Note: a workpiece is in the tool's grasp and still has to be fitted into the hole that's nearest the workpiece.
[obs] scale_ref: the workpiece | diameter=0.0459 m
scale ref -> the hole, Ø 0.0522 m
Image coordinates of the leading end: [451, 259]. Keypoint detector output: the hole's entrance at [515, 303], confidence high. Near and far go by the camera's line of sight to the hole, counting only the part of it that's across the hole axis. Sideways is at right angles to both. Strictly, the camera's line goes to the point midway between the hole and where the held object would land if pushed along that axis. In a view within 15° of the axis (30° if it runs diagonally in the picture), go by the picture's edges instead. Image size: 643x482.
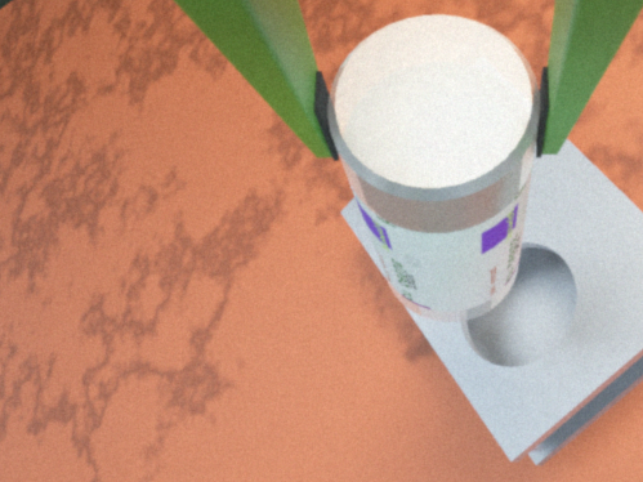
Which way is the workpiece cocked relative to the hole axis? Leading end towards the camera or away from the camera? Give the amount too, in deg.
22° away
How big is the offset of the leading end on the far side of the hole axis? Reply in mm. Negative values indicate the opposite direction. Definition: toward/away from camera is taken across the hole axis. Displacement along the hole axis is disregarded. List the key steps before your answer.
Leading end at [451, 259], hole at [515, 303]
Gap along the axis ≈ 51.4 mm
Pushed straight in, it lands at [515, 300]
Its miss has a component of 1.9 px away from the camera
Scale that way ≈ 2.13 px/mm
Offset = 1.9 / 2.13 = 0.9 mm
So: 0.9
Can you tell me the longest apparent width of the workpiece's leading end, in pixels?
123
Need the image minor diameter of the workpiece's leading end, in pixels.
114
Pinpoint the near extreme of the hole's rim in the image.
[565, 334]
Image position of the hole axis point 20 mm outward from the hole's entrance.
[493, 290]
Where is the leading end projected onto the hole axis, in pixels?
[451, 264]
